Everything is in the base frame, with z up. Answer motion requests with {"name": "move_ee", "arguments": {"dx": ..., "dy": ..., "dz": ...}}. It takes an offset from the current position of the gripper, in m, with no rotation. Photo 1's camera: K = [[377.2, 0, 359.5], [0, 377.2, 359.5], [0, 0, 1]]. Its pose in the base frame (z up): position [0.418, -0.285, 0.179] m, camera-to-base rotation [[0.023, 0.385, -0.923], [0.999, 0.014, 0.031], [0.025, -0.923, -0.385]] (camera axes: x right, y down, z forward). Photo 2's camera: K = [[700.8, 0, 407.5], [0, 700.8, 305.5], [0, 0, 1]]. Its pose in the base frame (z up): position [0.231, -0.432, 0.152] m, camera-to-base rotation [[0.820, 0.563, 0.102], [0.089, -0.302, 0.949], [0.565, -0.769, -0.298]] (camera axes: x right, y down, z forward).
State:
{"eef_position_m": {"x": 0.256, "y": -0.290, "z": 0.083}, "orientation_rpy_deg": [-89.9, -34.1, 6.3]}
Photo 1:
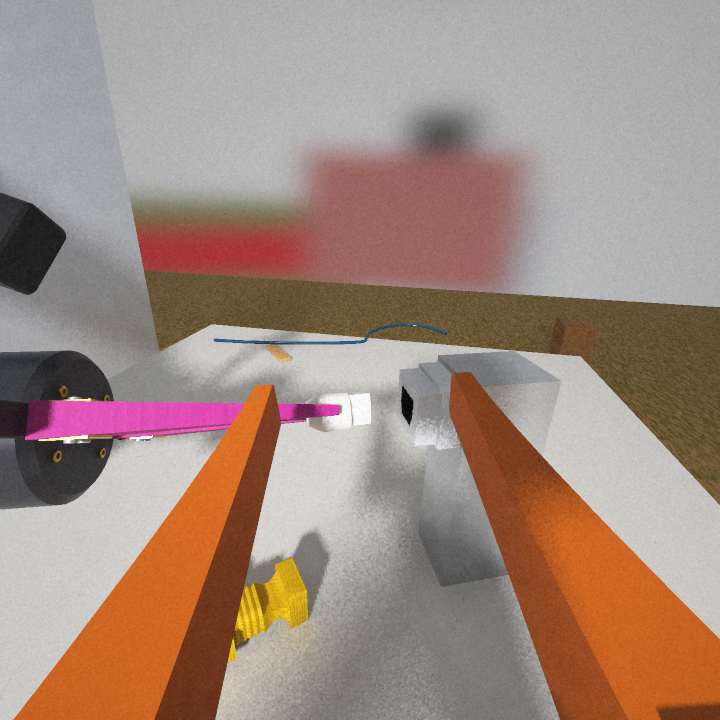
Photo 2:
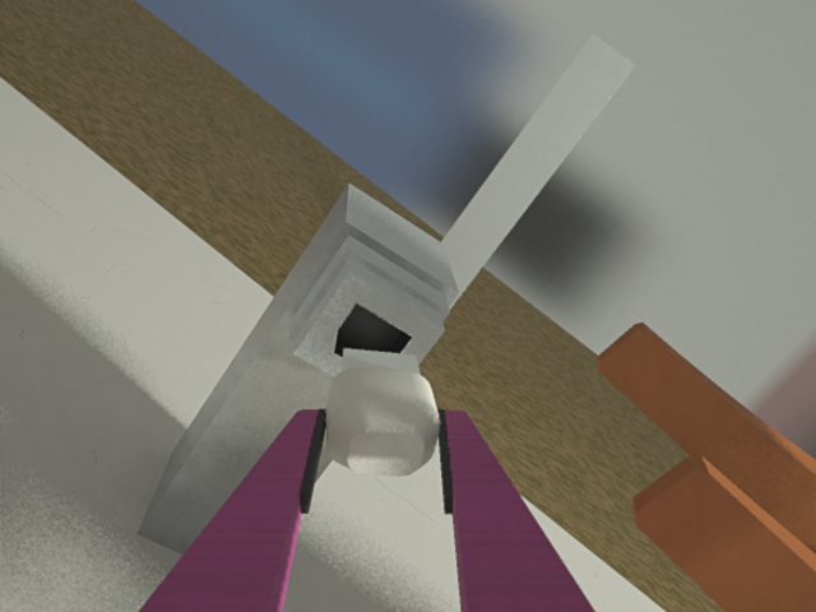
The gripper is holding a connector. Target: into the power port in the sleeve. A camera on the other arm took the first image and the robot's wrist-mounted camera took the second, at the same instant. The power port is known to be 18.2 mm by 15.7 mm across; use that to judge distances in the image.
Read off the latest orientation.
[-89.9, -34.1, 6.3]
